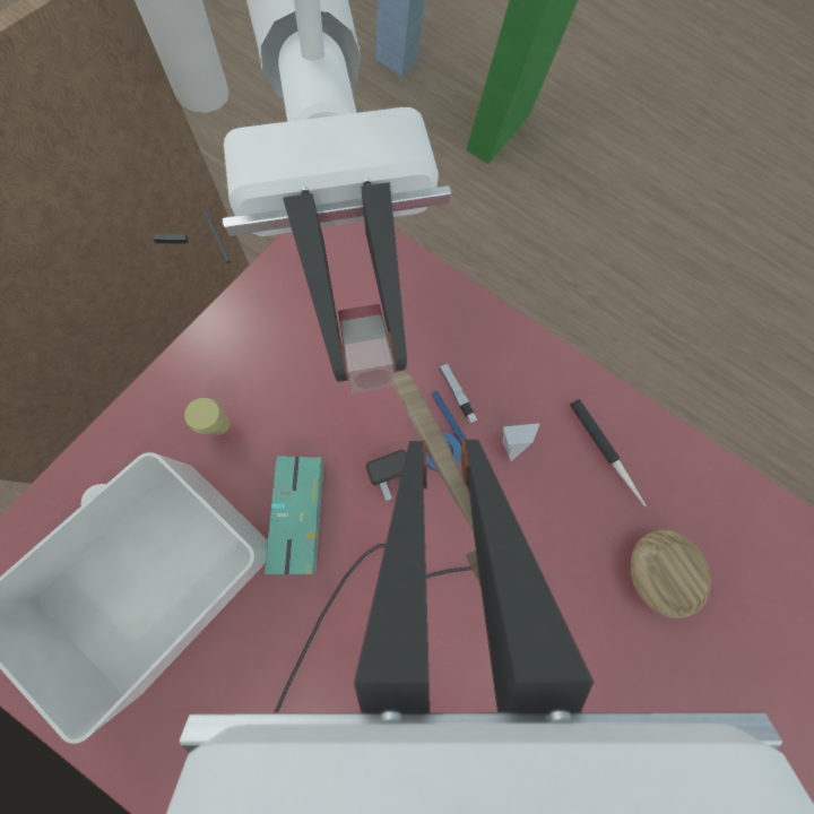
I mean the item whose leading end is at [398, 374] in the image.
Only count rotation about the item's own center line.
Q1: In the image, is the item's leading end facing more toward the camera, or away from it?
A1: away

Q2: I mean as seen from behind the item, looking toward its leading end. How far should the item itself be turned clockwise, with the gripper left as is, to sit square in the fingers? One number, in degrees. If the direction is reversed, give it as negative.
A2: -9
